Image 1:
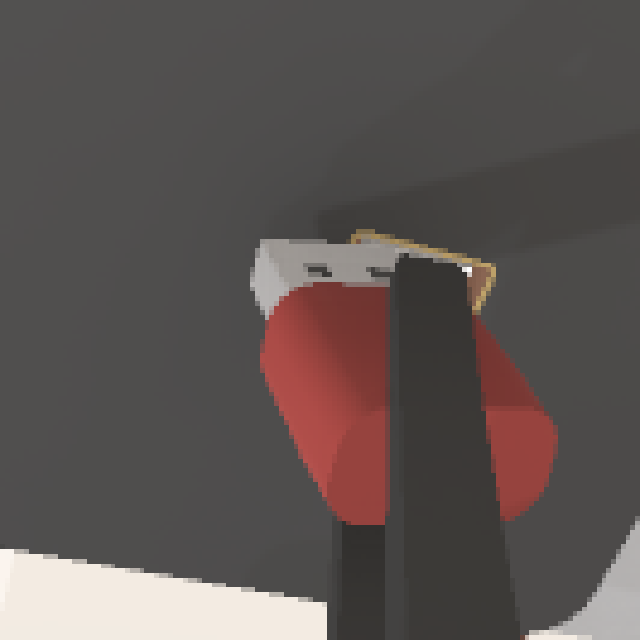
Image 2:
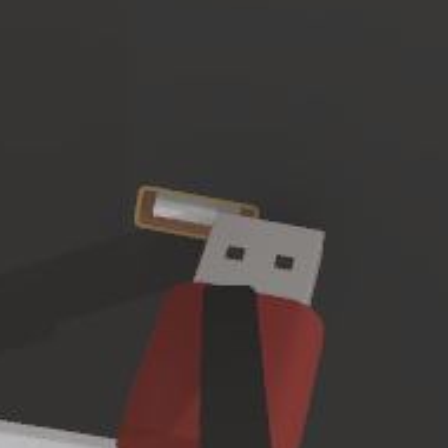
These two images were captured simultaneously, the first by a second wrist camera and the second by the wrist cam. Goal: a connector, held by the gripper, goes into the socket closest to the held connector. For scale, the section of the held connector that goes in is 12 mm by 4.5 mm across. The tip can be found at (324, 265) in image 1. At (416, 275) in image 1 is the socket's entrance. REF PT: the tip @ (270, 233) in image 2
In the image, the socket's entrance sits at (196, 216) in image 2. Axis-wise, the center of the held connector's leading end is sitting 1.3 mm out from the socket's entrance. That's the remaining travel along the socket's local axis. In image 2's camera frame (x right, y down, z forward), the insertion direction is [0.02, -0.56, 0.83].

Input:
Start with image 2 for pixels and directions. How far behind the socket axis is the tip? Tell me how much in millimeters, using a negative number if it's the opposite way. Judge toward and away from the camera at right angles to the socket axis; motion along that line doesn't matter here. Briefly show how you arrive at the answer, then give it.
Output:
Image 2: tip at (270, 233), socket at (196, 216)
Image 1: tip at (324, 265), socket at (416, 275)
Let g be the gap along the axis, d the offset away from image 2's camera, and s the offset to the right in image 2
s ≈ 8.3 mm
In image 2 it looks 0.6 mm out along the axis: 0.63 g + 0.78 d - 0.04 s = 0.6
In image 1 it looks -2.7 mm out along the axis: 0.58 g - 0.71 d - 0.41 s = -2.7
Solving: g = 1.3 mm, d = 0.1 mm
Final answer: 0.1
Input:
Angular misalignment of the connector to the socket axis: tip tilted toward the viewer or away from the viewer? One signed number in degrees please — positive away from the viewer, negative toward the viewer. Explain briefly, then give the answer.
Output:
If it were straight, the connector would be seen about 39° from end-on
It's seen about 48° from end-on
Its tail end leans 48 - 39 = 9° away from the viewer, so its tip points toward the viewer
Final answer: -9
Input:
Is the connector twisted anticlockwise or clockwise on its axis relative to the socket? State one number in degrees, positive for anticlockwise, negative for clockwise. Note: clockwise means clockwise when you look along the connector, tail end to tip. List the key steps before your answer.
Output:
Across its tip, its midline runs from (217, 223) to (323, 243)
Matched to the socket, that would run from (217, 219) to (322, 248)
So it's rolled about 8° anticlockwise
Final answer: 8
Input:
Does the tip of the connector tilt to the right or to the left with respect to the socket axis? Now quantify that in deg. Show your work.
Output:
Tip at (270, 233)
10 mm back along its center line: (249, 302)
If it were straight, that would be at (265, 295)
The difference has a component of 14.1 px to the left
At about 9.68 px/mm, that's 14.1 / 9.68 = 1.5 mm
Its tail end leans asin(1.5 / 10) = 9° that way, so its tip points to the right
Final answer: right, 9°
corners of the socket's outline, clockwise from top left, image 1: (359, 234), (492, 269), (470, 314), (337, 281)
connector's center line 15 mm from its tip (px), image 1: (378, 355)
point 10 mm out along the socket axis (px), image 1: (434, 345)
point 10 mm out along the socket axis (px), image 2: (185, 276)
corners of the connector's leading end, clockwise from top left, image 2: (217, 209), (324, 229), (321, 257), (217, 237)
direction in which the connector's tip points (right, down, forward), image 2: [0.19, -0.65, 0.73]
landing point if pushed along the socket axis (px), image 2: (270, 226)
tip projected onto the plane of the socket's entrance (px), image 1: (323, 257)
